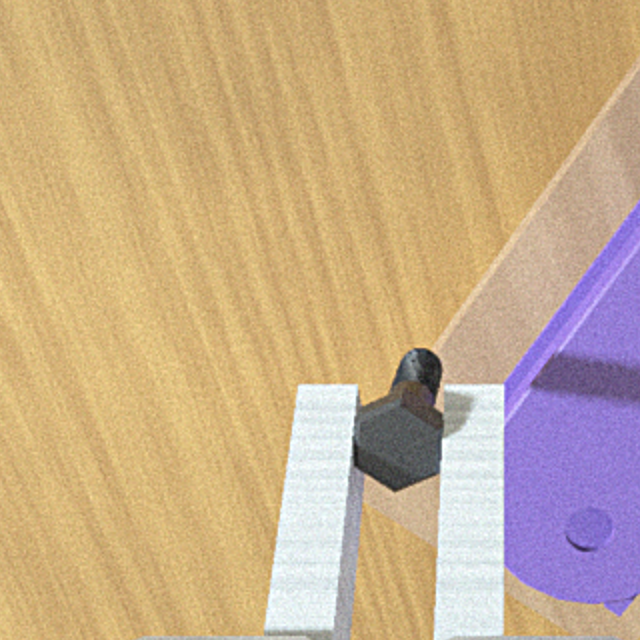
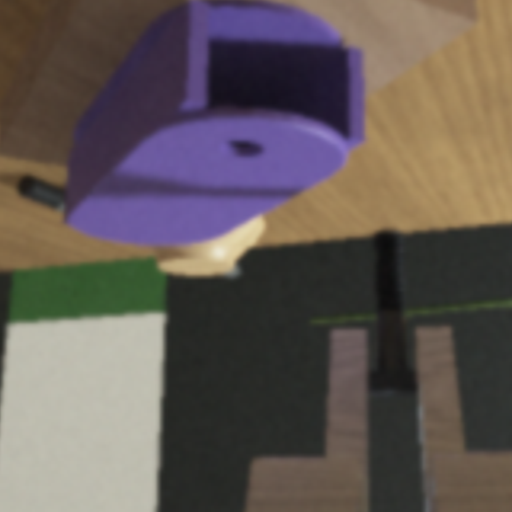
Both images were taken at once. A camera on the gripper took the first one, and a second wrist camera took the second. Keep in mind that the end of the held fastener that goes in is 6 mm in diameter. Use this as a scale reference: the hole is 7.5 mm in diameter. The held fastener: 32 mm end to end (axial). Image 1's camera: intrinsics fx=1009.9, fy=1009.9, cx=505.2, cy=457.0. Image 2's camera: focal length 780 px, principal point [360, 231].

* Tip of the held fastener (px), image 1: [421, 368]
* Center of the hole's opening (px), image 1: [589, 530]
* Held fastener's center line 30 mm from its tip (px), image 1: [399, 441]
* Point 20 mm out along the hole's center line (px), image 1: [601, 592]
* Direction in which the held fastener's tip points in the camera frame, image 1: [0.00, -0.35, 0.94]
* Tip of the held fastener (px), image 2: [387, 232]
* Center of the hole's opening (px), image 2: [242, 149]
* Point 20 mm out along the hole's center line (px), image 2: [240, 264]
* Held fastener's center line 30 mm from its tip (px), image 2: [392, 384]
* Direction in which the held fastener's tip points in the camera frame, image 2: [-0.02, -0.96, 0.26]
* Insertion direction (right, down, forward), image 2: [-0.02, -0.96, 0.26]
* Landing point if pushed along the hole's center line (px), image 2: [386, 194]
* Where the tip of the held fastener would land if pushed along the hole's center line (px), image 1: [425, 353]

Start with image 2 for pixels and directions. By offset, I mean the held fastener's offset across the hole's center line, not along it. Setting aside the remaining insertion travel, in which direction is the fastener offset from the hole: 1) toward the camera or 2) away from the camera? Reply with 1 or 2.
2
